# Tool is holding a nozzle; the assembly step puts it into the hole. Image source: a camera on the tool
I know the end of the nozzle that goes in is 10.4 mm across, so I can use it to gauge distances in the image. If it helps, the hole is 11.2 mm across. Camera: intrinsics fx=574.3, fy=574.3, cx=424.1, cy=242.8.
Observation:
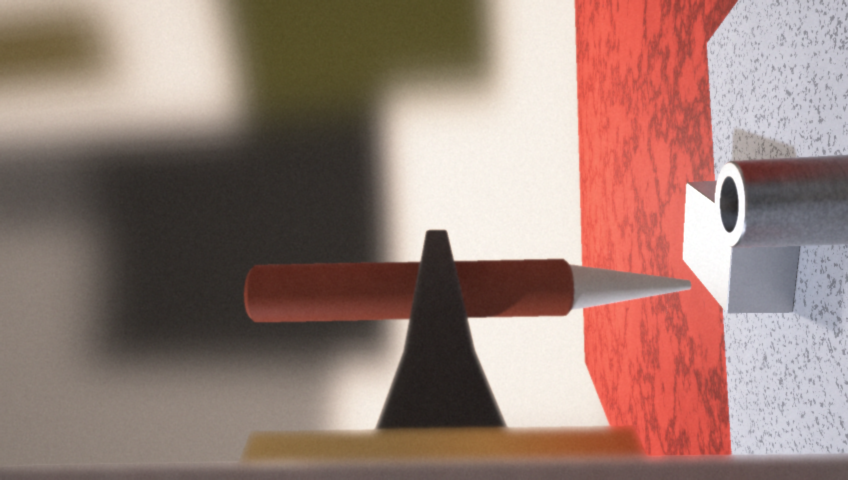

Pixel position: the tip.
x=689, y=284
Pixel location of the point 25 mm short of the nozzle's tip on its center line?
x=575, y=286
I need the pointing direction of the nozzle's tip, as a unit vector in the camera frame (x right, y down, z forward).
[1.00, -0.02, -0.02]
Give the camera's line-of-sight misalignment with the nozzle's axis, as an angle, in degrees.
66.6
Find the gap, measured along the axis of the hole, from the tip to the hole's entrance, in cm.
0.32
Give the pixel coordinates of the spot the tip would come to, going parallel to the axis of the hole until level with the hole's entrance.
x=704, y=284
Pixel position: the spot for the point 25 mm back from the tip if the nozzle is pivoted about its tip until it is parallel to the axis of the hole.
x=573, y=286
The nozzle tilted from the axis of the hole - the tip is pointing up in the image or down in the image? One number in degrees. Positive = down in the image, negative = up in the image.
0.4
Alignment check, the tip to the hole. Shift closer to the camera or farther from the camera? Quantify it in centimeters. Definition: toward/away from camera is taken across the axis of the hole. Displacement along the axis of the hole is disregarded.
1.71 cm closer
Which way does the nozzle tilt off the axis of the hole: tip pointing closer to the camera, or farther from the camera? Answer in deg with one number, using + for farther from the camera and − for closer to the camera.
8.8
